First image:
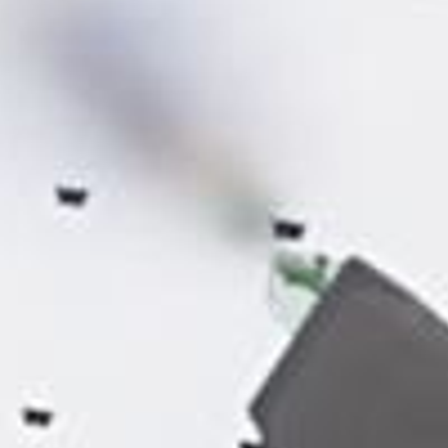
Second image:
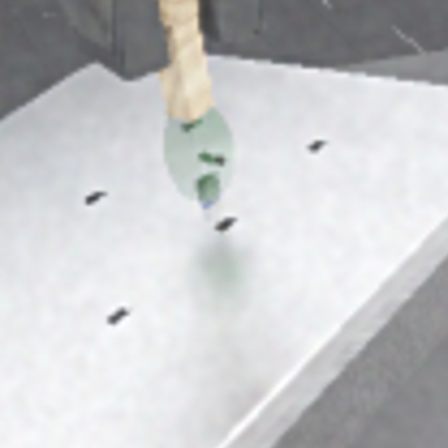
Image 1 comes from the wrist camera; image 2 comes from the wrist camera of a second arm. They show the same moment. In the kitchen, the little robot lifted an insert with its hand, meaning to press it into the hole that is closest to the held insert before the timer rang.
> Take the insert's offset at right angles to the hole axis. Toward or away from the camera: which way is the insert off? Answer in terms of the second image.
Away from the camera
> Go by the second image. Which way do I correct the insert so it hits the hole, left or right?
right
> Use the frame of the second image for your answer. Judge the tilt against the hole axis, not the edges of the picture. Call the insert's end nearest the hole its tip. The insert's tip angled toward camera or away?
away
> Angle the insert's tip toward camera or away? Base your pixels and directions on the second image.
toward
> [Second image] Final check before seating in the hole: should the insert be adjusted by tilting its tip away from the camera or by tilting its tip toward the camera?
It should be adjusted by tilting its tip 1.9° toward the camera.
